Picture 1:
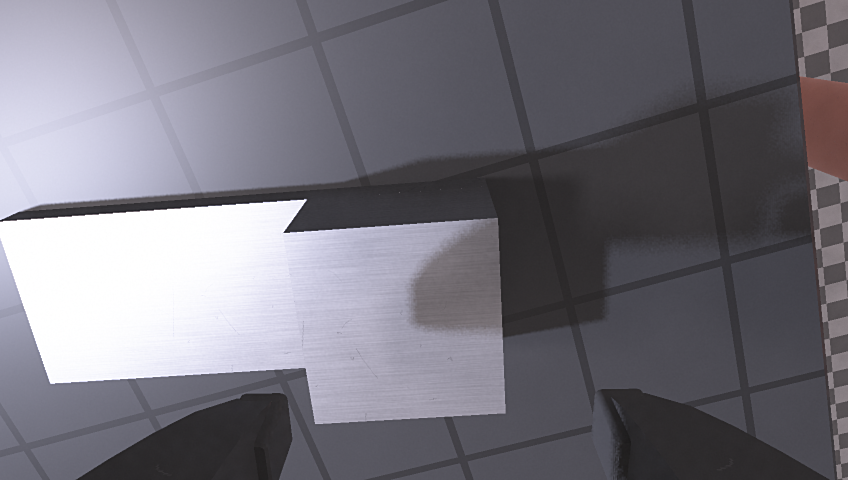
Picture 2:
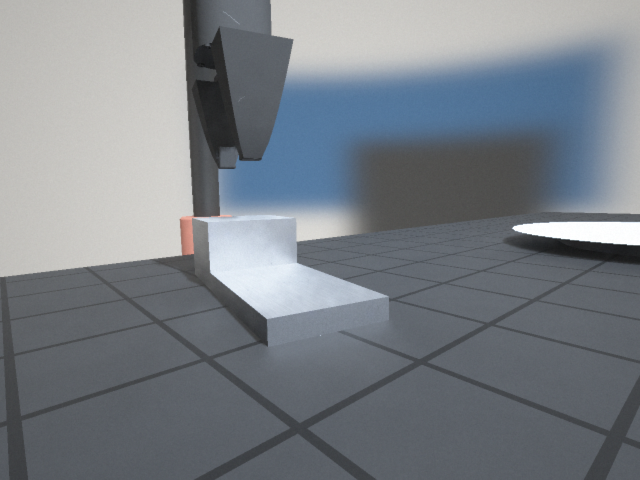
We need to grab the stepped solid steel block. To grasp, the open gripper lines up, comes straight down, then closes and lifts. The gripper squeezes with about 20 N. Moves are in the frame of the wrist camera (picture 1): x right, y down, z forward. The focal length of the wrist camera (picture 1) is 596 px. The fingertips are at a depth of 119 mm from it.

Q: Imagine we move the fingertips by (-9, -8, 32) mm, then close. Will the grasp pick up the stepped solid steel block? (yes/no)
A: no
